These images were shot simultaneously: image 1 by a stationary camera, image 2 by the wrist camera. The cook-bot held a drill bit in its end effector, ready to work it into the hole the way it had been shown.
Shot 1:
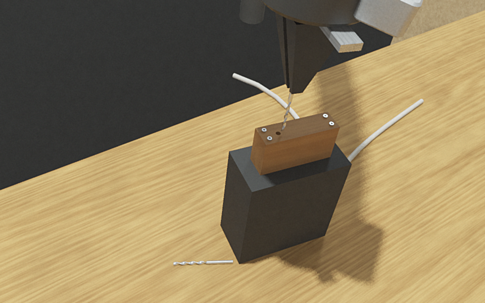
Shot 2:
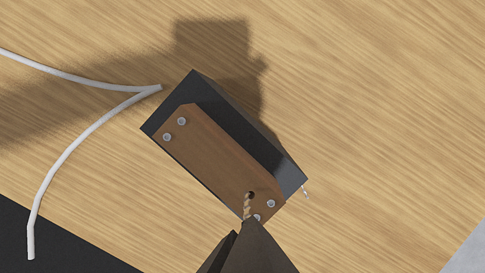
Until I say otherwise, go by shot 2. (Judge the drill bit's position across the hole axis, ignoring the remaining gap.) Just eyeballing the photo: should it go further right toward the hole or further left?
It should go further right.
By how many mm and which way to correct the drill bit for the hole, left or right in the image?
1.8 mm right
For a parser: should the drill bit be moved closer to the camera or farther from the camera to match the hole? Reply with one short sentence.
It should be moved farther from the camera.
